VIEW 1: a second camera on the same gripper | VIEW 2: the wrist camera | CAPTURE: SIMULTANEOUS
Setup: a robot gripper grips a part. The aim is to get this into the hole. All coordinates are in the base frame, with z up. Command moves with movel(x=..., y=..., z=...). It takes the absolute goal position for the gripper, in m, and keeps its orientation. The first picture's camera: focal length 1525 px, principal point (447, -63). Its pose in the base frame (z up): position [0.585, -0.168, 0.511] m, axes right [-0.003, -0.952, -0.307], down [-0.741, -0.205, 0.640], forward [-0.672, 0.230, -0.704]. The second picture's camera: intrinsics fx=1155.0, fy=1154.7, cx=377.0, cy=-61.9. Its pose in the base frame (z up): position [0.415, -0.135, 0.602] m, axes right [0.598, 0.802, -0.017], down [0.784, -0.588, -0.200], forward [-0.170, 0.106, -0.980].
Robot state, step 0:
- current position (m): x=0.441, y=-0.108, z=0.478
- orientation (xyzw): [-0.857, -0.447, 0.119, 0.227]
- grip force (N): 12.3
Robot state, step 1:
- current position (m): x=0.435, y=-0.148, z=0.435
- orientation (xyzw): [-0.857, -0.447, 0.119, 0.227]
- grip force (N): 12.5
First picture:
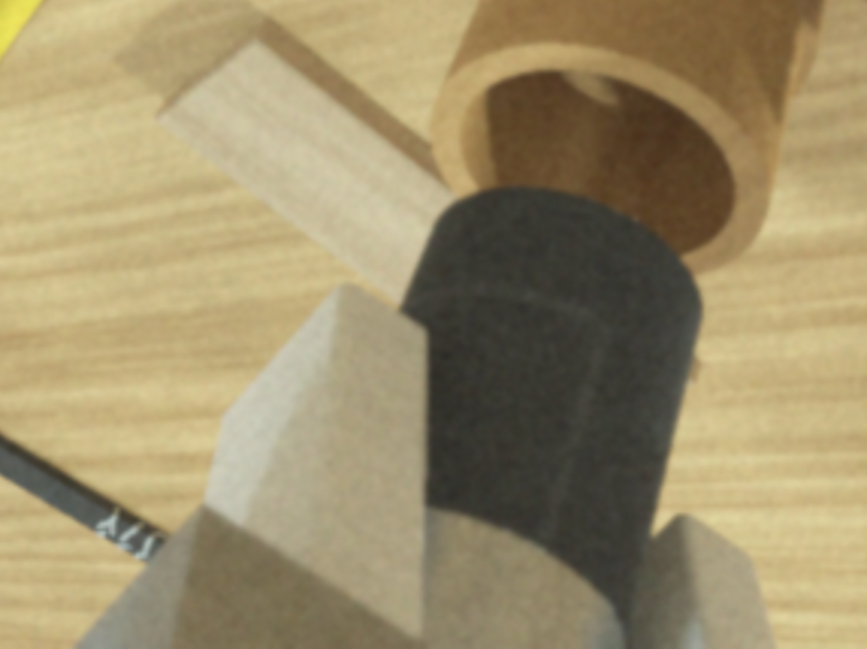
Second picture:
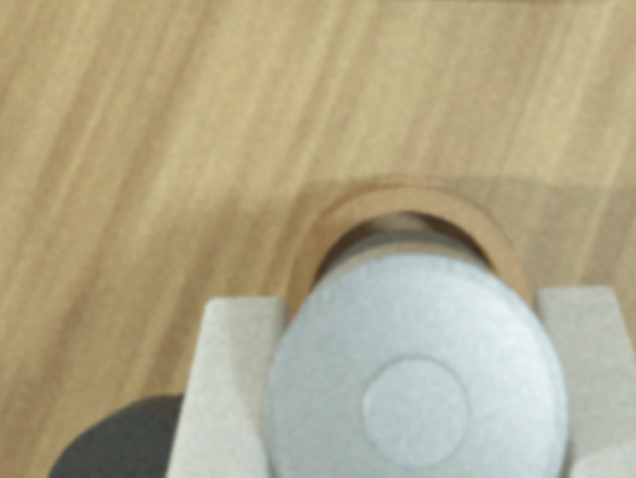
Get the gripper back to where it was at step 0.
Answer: movel(x=0.441, y=-0.108, z=0.478)
